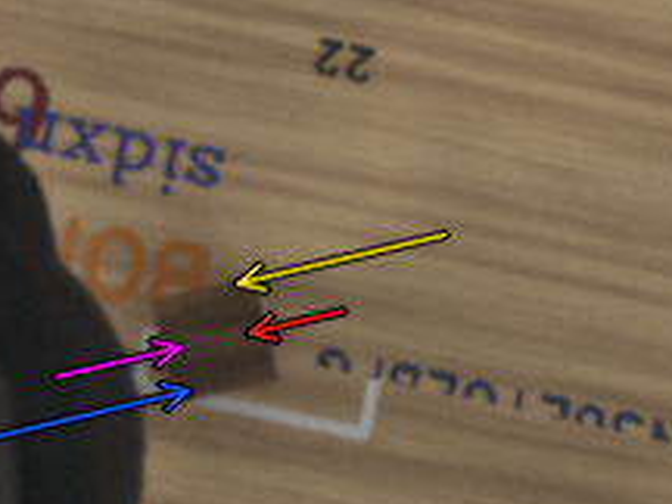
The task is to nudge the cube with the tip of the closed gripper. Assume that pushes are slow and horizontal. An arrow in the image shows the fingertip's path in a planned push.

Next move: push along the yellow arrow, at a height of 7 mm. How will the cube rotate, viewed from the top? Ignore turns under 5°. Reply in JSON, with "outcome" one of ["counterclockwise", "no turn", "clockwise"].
{"outcome": "counterclockwise"}
